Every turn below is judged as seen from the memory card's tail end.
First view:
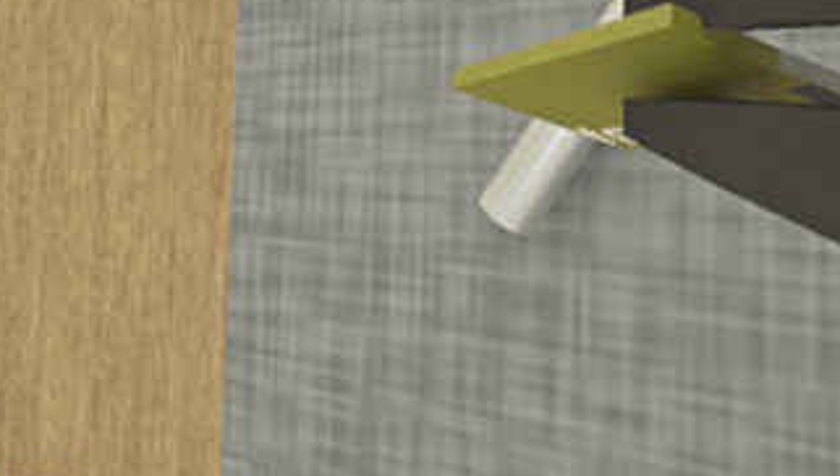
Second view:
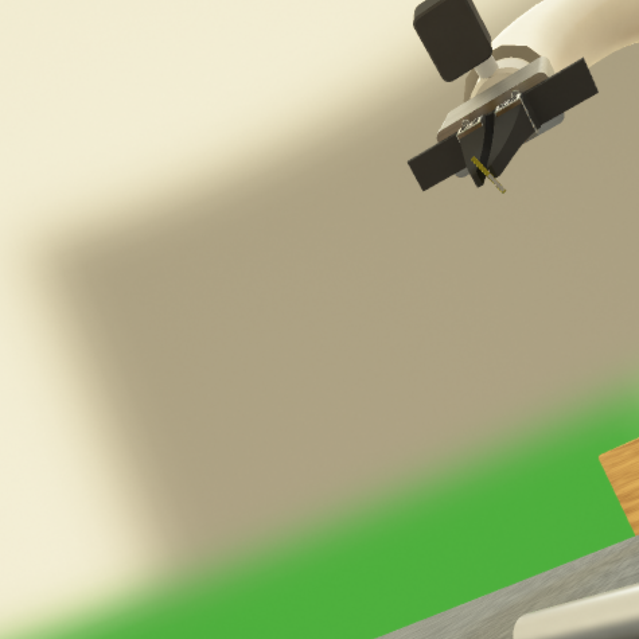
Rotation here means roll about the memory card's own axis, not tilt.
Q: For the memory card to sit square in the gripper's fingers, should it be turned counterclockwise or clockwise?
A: counterclockwise
